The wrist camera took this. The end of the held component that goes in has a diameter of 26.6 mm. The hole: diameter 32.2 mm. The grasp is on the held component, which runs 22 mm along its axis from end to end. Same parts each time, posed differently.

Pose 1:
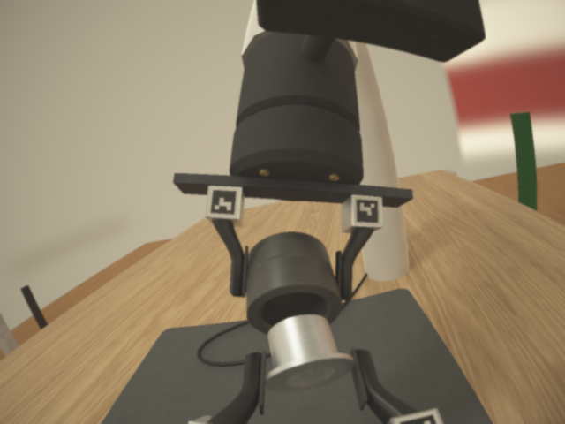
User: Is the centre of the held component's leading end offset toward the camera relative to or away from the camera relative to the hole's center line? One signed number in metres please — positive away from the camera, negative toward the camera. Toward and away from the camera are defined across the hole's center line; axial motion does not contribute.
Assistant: -0.0063

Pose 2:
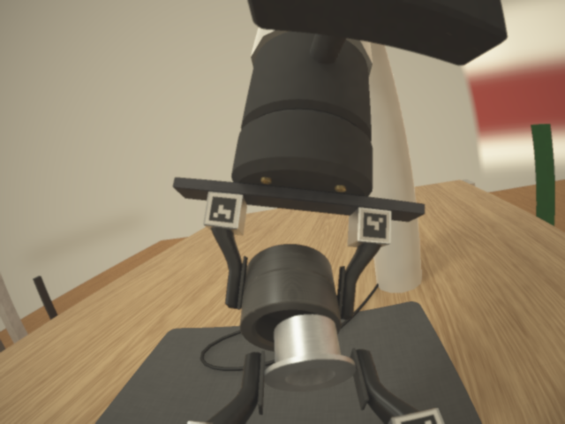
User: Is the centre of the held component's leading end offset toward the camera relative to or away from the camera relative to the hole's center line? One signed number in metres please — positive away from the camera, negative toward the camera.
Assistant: -0.0049

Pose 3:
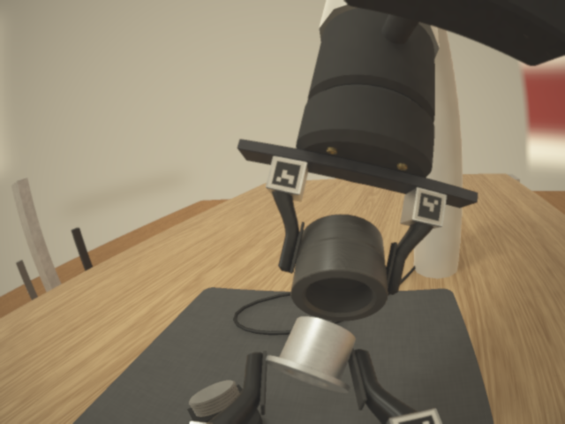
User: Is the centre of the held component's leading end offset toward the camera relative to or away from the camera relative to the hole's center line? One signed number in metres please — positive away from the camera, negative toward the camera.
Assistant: -0.0038

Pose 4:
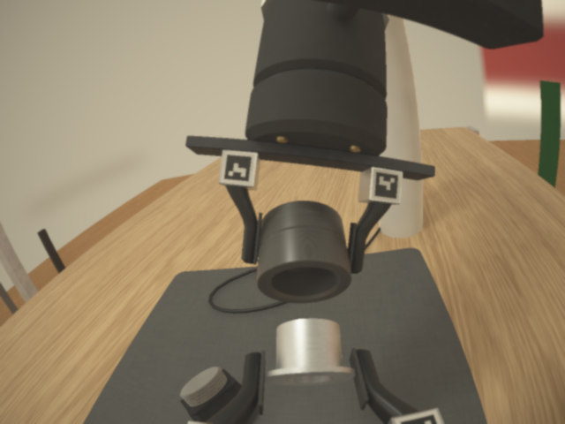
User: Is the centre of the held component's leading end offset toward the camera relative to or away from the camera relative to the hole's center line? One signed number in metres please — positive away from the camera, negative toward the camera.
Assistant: -0.0058

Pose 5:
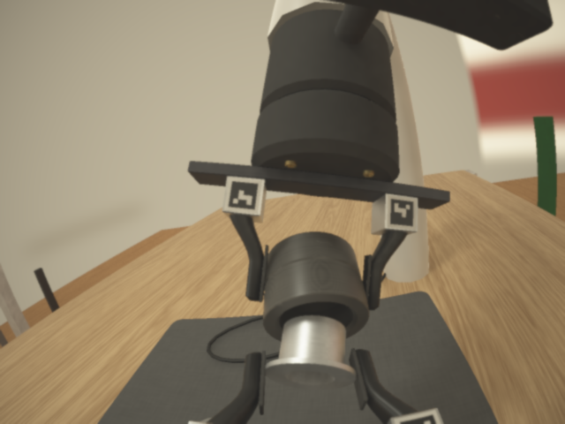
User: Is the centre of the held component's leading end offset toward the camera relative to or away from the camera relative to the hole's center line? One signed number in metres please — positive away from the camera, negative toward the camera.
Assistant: 0.0018

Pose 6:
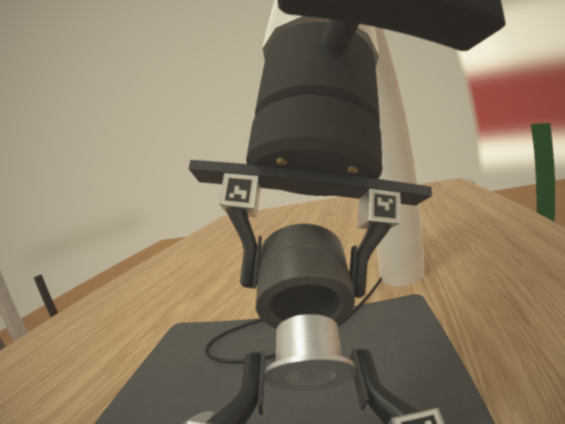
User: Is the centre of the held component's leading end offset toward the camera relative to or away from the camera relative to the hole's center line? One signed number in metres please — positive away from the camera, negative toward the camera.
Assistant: 0.0000

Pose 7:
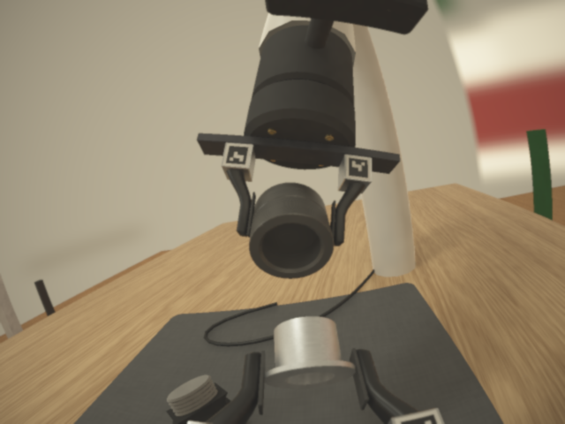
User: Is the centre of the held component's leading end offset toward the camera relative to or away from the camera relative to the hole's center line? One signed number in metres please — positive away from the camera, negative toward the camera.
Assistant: 0.0057

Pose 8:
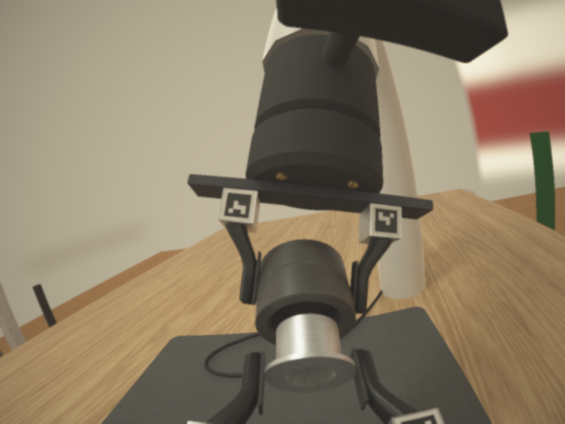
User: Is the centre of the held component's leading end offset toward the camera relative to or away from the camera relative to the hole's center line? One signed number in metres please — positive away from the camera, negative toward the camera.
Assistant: -0.0026
